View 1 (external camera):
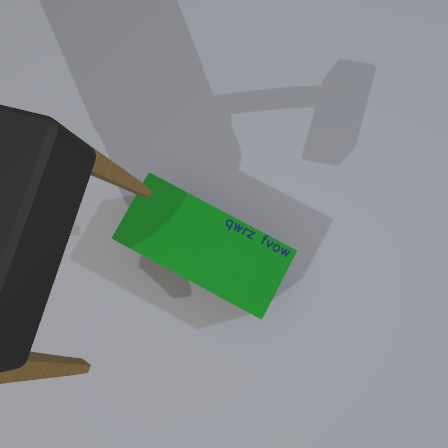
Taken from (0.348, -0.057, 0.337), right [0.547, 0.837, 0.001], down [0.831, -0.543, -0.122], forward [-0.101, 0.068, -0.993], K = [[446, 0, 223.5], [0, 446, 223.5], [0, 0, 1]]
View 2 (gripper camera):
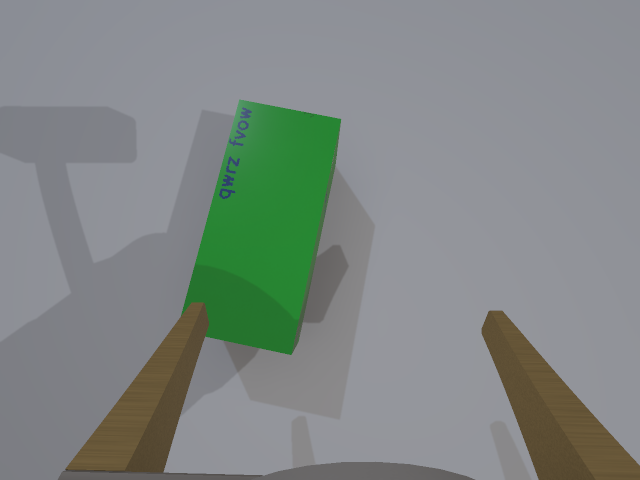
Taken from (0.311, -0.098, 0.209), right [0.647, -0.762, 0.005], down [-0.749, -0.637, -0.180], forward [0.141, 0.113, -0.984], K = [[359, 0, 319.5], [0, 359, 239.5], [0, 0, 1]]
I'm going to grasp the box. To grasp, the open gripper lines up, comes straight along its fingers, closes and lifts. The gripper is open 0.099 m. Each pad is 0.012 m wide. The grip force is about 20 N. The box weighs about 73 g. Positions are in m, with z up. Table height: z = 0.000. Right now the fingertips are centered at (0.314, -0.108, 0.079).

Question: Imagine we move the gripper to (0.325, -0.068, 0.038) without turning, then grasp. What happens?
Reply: It's held firmly, and lifts cleanly.

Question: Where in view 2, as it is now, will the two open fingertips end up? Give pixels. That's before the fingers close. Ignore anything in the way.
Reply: (187, 238) and (391, 243)

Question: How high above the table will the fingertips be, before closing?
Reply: 0.038 m
